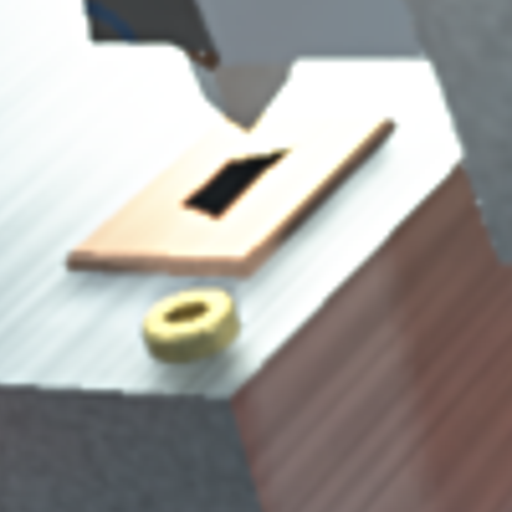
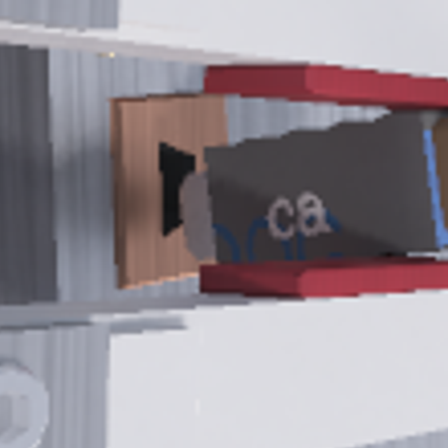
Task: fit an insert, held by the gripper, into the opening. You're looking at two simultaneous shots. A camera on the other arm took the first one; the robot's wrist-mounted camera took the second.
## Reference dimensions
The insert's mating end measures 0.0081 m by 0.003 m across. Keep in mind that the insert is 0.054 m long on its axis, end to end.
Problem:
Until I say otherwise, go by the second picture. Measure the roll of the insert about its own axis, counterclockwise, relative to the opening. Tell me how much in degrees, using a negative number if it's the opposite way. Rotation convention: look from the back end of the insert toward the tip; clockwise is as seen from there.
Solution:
-3
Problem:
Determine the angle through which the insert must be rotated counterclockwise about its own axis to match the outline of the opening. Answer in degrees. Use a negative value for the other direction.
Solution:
3
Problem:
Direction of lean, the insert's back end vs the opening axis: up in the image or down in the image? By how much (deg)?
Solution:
up, 11°
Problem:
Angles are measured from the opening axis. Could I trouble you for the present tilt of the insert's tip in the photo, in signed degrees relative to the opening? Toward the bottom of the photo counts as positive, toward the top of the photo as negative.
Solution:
+11°
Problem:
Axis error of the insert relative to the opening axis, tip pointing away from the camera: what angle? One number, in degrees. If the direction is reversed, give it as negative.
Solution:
4
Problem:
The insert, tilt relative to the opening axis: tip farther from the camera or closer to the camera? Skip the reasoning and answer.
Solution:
farther
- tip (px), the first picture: x=258, y=106
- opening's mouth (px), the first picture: x=231, y=181
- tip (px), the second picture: x=191, y=218
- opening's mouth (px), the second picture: x=178, y=187
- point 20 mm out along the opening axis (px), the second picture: x=328, y=208
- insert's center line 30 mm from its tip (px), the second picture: x=418, y=183
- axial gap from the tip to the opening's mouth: 3.6 mm
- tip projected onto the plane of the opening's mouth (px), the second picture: x=165, y=214
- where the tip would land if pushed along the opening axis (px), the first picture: x=273, y=162
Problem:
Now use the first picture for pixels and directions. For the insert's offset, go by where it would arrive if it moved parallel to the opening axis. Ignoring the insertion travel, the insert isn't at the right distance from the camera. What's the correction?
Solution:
Bring it closer to the camera.
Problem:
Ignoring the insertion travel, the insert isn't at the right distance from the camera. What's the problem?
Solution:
It's too far from the camera.
